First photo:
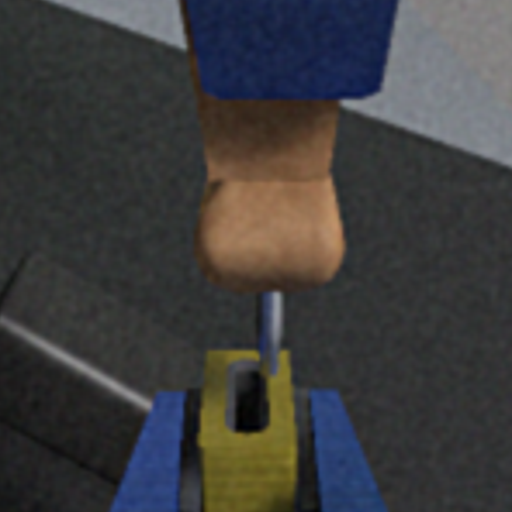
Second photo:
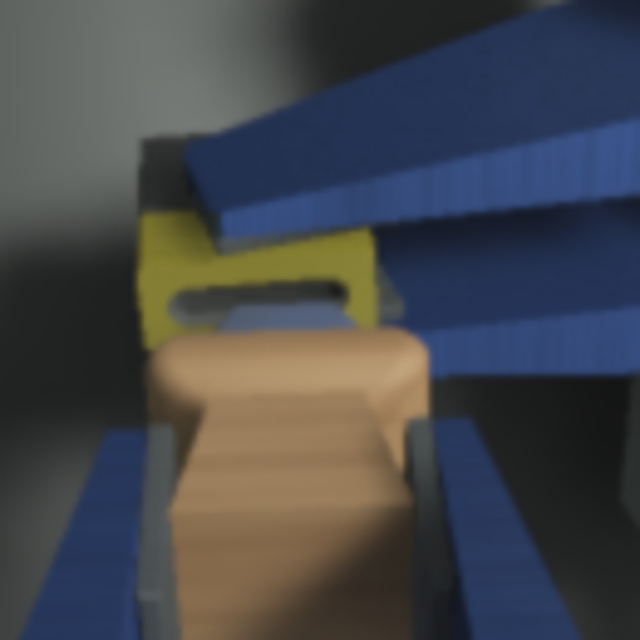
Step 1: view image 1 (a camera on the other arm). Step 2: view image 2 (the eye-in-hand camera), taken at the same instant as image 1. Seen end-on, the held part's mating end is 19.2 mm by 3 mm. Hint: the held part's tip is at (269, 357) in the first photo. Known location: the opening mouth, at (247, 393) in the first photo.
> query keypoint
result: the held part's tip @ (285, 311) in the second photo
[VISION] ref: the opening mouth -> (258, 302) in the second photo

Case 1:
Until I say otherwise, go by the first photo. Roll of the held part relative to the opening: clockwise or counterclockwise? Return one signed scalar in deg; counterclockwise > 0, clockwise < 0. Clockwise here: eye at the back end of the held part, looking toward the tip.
-1.6
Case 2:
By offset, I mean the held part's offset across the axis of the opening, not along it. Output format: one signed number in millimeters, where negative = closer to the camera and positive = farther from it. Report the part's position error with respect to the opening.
-2.9
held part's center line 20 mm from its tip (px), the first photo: (269, 199)
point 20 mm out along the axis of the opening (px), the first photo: (246, 246)
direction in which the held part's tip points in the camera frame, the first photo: [0.00, 0.93, 0.37]
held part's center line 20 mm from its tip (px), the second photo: (289, 419)
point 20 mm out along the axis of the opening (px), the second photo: (268, 404)
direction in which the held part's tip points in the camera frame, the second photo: [-0.04, -0.60, 0.80]
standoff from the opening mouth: 6.4 mm
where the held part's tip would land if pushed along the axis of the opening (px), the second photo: (282, 280)
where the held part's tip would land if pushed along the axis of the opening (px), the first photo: (269, 403)
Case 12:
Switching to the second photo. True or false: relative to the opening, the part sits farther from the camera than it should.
False
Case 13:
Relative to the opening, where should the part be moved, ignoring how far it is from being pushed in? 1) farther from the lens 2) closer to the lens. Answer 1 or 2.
1
